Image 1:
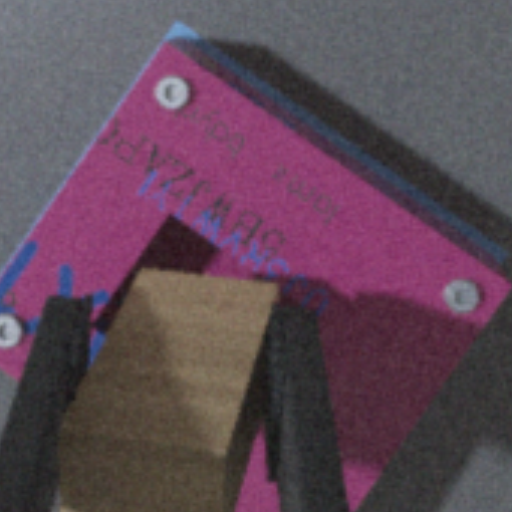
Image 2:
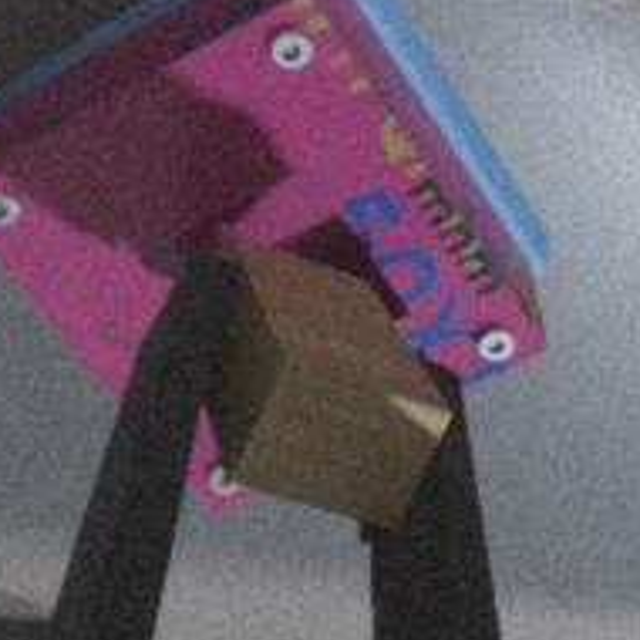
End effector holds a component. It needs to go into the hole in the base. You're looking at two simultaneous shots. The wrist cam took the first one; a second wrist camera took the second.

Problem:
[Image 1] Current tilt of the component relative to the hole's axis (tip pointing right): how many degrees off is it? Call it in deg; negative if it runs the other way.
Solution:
2

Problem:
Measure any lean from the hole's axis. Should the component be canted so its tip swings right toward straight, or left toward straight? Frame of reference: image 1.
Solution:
Left

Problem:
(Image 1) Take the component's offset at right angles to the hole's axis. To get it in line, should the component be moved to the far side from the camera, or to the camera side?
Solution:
To the far side from the camera, 2 mm.

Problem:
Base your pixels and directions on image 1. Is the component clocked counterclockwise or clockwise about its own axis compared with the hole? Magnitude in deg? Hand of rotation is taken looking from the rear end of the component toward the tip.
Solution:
Counterclockwise, 31 degrees

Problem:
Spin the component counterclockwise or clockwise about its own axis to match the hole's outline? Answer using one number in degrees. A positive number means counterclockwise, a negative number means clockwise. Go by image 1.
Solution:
-31

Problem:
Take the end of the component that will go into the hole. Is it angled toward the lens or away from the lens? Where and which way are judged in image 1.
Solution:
Toward the lens

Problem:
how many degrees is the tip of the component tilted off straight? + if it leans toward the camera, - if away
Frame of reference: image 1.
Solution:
+19°
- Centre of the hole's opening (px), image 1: (203, 321)
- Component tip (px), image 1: (209, 317)
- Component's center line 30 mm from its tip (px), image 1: (154, 456)
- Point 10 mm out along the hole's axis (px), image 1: (196, 341)
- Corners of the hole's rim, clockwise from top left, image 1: (169, 212), (317, 316), (237, 430), (89, 326)
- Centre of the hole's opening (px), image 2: (293, 277)
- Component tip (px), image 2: (277, 305)
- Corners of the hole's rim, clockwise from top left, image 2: (169, 240), (306, 167), (411, 313), (280, 379)
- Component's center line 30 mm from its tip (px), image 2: (329, 420)
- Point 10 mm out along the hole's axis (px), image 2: (289, 326)
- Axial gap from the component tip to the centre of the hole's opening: 4 mm
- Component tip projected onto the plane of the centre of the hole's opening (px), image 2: (278, 284)
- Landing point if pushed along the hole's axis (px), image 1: (212, 309)

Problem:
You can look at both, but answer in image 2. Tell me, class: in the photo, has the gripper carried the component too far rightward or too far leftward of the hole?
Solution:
It has carried it too far leftward.

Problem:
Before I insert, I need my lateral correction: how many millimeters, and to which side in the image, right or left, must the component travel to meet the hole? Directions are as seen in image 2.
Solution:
2 mm, right
